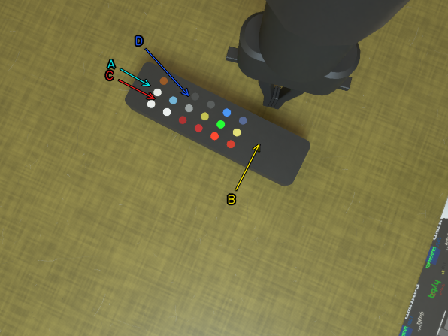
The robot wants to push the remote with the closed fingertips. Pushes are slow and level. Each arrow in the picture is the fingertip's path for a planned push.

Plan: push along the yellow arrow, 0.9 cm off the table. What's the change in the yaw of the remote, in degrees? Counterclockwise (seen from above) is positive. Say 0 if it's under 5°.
17
